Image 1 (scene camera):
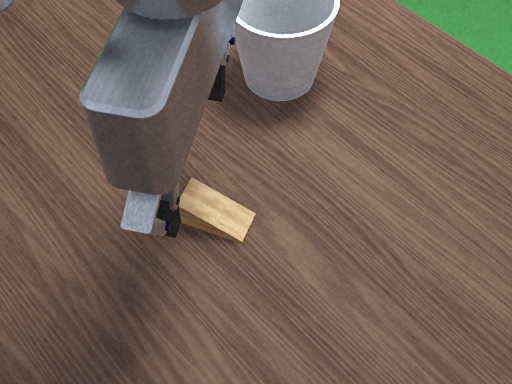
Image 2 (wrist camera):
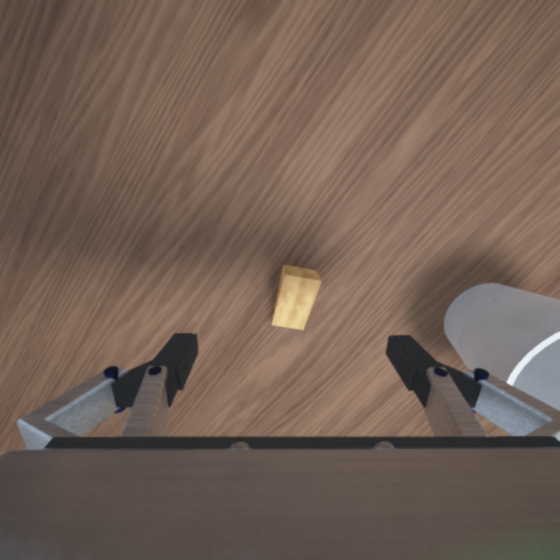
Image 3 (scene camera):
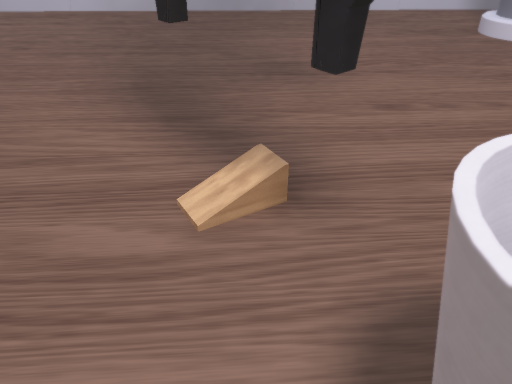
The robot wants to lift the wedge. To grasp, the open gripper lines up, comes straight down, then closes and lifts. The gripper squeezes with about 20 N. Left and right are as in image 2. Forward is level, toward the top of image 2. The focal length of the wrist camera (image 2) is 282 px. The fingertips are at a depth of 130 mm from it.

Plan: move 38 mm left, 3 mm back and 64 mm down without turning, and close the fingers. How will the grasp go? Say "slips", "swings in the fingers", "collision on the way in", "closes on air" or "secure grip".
collision on the way in

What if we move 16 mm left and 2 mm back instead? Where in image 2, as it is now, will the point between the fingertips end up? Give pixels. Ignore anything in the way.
(259, 348)

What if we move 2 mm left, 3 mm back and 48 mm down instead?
(284, 304)

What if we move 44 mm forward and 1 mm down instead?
(294, 250)

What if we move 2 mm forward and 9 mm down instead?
(292, 328)

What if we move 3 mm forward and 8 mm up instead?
(294, 348)

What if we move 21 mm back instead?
(292, 380)

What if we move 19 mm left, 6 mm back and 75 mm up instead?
(227, 558)
